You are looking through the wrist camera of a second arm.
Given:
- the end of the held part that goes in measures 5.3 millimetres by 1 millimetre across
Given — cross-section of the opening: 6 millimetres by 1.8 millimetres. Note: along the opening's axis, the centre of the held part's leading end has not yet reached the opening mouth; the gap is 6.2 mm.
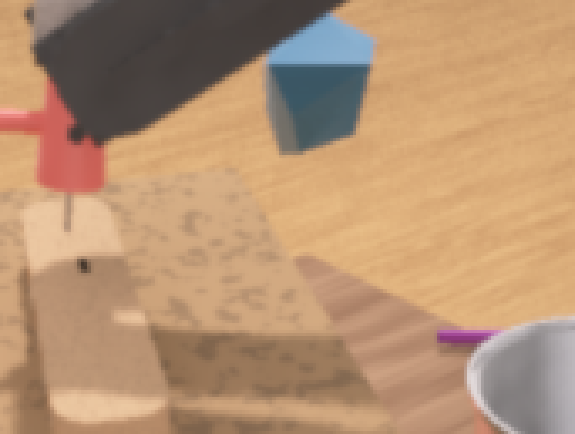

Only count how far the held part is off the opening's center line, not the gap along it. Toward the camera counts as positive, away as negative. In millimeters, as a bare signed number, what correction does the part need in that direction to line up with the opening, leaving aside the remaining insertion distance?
2.2

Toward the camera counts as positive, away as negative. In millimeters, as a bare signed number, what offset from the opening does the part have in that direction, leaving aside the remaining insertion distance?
-2.2

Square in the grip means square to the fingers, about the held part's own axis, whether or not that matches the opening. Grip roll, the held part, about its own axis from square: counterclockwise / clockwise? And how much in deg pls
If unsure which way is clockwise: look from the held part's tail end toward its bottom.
Can't tell exactly from this view: somewhere between 45.0° clockwise and 5.0° counterclockwise. A closer look or another angle would help.

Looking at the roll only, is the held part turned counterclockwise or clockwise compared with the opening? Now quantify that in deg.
Unclear from this view: probably between 15.0° clockwise and 36.0° counterclockwise. A closer look or another angle would help.

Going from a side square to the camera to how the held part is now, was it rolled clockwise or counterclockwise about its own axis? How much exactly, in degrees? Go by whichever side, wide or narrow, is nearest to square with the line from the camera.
Can't tell exactly from this view: probably between 23.0° clockwise and 27.0° counterclockwise. A closer look or another angle would help.

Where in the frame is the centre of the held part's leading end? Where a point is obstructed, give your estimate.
(66, 227)

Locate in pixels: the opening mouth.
(83, 264)

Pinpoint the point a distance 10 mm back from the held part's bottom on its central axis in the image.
(70, 170)

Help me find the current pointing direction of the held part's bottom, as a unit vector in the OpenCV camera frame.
[-0.08, 0.86, 0.50]

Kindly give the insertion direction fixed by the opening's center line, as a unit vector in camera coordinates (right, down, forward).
[0.06, 0.85, 0.52]

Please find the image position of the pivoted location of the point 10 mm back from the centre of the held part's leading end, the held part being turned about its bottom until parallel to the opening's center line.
(61, 171)
